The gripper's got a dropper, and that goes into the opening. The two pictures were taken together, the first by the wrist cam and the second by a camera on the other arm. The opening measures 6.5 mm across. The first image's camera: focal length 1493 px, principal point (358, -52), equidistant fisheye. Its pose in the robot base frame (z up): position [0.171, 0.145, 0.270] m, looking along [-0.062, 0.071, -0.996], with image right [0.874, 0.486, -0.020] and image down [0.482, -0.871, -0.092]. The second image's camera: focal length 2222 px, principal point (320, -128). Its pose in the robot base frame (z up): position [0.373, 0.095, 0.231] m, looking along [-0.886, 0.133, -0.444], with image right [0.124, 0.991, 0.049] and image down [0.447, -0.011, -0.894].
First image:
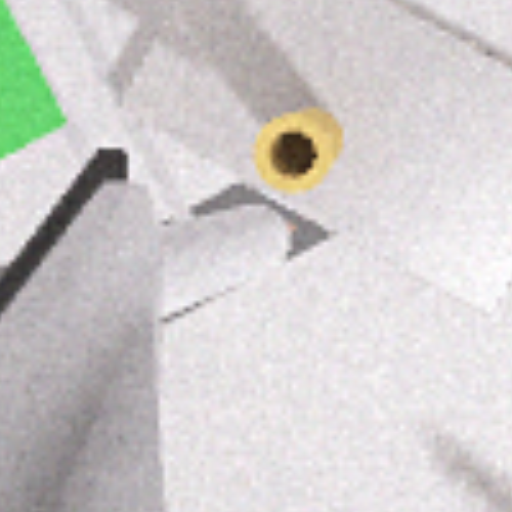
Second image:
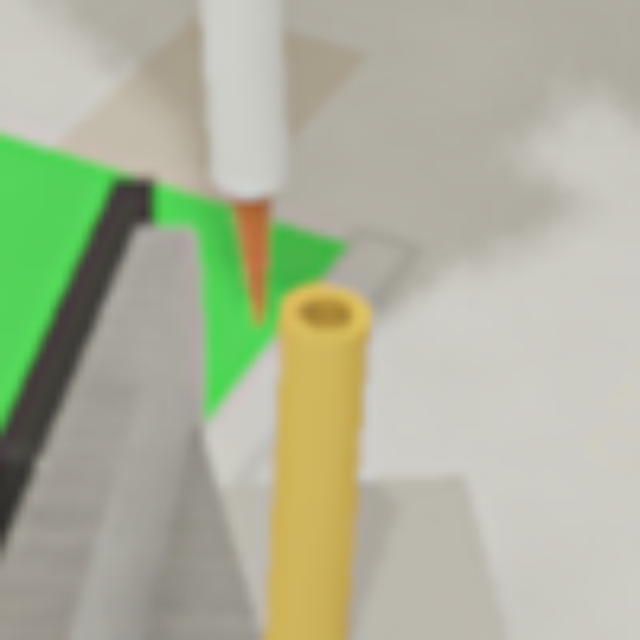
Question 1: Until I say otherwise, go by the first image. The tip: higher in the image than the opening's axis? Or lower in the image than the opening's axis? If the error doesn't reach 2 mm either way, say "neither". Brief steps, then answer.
Tip at (291, 227), opening at (292, 154)
Gap along the axis ≈ 2.7 mm
Pushed straight in, it lands at (292, 225)
Its miss has a component of 71.2 px down in the image
Scale that way ≈ 7.34 px/mm
Offset = 71.2 / 7.34 = 9.7 mm
Final answer: Lower

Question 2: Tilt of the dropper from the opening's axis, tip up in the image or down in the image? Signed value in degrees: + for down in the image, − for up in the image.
1

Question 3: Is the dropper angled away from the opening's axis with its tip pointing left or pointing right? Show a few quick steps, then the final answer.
Tip at (291, 227)
50 mm back along its center line: (176, 265)
If it were straight, that would be at (258, 273)
The difference has a component of 82.9 px left
At about 9.84 px/mm, that's 82.9 / 9.84 = 8.4 mm
Its tail end leans asin(8.4 / 50) = 10° that way, so its tip points right
Final answer: Right

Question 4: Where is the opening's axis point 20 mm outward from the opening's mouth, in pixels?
(282, 161)

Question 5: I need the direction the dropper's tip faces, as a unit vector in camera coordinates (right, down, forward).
[0.19, 0.10, 0.98]

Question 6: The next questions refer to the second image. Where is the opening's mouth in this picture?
(325, 313)

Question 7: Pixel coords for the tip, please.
(258, 322)

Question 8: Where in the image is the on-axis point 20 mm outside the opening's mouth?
(334, 171)

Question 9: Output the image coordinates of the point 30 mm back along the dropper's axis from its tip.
(245, 82)

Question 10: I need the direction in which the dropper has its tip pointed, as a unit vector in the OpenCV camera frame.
[0.04, 0.95, 0.31]

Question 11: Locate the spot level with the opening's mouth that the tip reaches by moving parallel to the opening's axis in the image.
(258, 341)

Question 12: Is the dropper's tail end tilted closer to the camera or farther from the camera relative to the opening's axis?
Farther

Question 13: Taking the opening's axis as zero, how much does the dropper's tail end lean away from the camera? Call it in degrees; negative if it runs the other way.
8

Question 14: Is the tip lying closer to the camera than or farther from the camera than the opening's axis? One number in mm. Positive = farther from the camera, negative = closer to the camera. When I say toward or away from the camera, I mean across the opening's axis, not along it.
-5.9
